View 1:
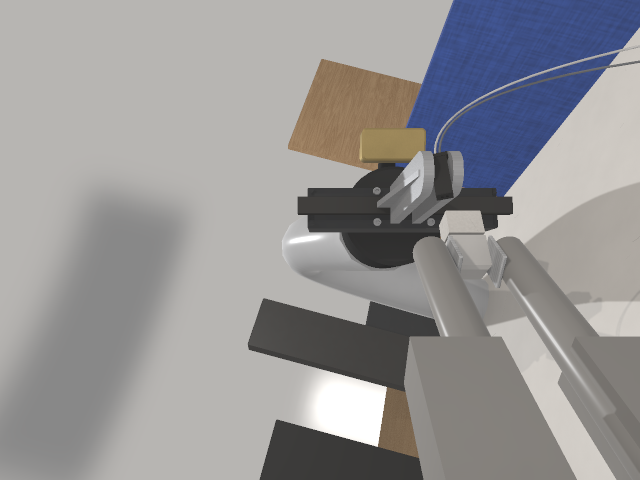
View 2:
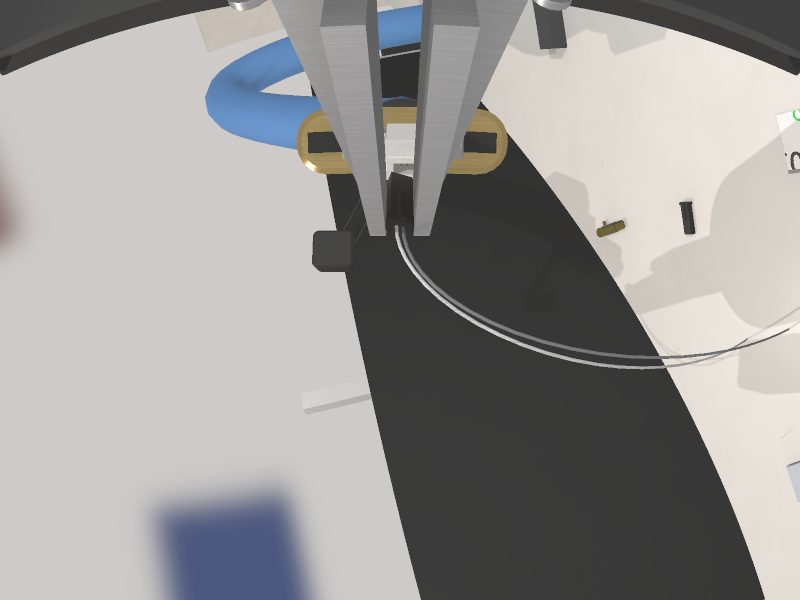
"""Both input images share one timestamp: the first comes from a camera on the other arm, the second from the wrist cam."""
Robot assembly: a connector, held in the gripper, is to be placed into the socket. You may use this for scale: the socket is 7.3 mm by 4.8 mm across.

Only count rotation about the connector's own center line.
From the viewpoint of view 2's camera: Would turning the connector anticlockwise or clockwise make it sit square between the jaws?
anticlockwise
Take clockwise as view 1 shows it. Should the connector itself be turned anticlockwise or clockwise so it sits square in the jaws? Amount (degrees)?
clockwise, 19 degrees
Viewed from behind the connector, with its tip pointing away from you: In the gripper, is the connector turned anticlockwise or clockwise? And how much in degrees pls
clockwise, 19 degrees
